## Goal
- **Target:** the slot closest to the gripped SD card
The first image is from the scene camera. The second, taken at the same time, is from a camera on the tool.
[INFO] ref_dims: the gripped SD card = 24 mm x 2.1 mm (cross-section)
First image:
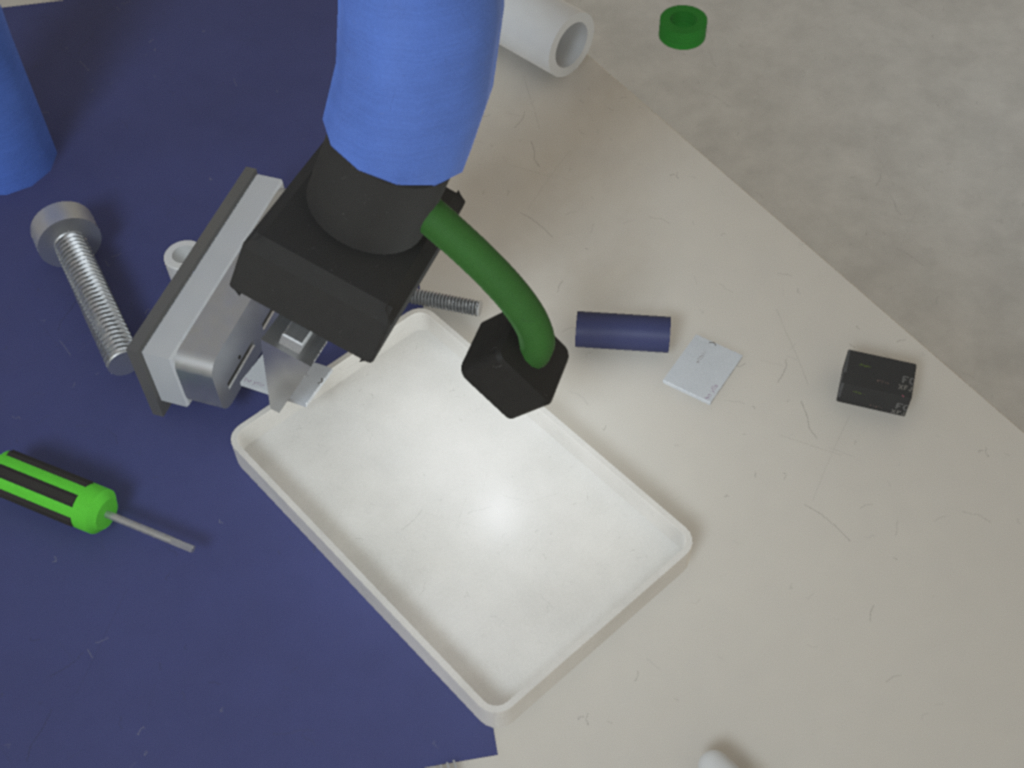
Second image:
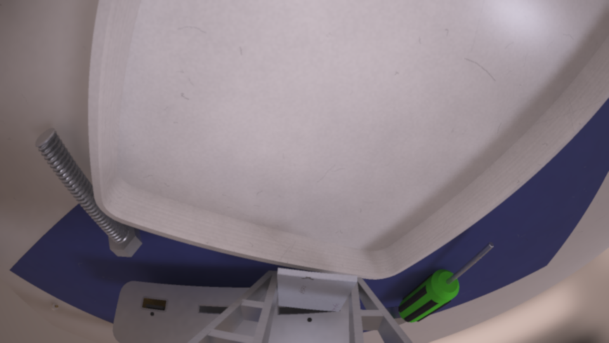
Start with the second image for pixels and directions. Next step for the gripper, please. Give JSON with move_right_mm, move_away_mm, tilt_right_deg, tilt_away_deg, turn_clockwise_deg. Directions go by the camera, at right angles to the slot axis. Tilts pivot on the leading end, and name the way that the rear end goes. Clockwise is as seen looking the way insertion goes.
{"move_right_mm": -0.1, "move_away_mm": 0.9, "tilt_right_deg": -4, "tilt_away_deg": -2, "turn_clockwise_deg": -9}
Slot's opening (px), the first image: (241, 364)
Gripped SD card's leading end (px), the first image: (254, 366)
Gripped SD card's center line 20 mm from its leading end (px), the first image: (294, 379)
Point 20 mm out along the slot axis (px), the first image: (282, 374)
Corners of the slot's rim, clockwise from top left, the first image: (252, 340), (254, 345), (229, 387), (228, 383)
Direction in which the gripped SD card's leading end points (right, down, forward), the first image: [-0.93, -0.29, 0.23]
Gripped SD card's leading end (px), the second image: (309, 306)
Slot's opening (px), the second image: (308, 308)
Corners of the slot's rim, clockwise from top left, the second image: (278, 306), (337, 303), (338, 310), (279, 313)
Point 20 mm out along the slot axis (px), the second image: (309, 294)
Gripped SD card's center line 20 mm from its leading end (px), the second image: (313, 289)
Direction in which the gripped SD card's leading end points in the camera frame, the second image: [-0.07, 0.71, 0.70]
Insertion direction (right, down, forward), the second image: [0.00, 0.70, 0.72]
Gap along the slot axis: 6.5 mm
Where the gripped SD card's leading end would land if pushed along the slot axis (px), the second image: (308, 310)
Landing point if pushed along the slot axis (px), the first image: (240, 362)

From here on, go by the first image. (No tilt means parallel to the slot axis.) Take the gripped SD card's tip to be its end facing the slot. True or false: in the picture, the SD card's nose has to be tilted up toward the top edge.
False
